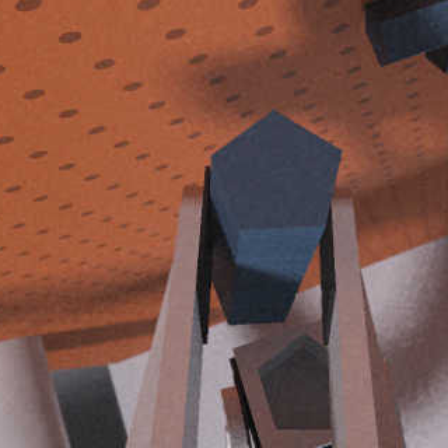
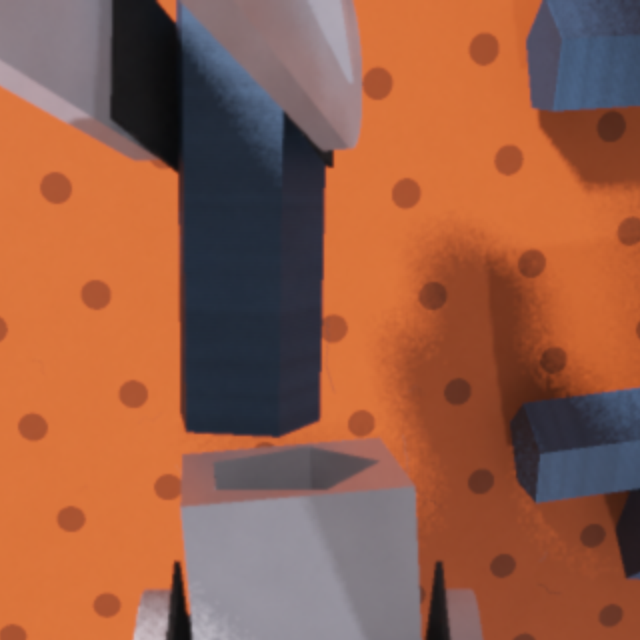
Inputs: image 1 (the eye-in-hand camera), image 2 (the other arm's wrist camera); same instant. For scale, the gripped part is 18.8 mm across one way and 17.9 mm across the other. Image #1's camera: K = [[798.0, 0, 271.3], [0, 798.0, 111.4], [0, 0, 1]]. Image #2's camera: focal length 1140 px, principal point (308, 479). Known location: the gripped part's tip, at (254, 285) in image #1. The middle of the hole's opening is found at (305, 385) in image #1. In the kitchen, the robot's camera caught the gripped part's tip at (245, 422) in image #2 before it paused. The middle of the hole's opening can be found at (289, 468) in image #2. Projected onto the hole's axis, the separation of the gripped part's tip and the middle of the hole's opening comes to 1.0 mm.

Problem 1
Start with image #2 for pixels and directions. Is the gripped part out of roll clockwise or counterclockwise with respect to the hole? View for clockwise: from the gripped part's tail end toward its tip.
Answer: Counterclockwise
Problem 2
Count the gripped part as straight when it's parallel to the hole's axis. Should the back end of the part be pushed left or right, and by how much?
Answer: Left, 5°
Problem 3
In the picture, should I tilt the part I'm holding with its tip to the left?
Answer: No
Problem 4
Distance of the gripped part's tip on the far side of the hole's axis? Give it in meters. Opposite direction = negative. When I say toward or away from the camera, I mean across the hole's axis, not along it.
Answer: 0.022
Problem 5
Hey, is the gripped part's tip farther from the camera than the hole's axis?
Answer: Yes
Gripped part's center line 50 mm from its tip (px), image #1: (271, 205)
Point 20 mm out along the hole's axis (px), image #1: (309, 372)
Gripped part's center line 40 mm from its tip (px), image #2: (246, 97)
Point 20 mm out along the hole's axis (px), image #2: (276, 287)
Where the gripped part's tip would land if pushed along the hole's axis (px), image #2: (245, 429)
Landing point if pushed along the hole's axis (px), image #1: (254, 286)
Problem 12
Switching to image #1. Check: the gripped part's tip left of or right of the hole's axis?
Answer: Left
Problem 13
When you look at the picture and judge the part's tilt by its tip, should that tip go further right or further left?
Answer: The tip should go further right.
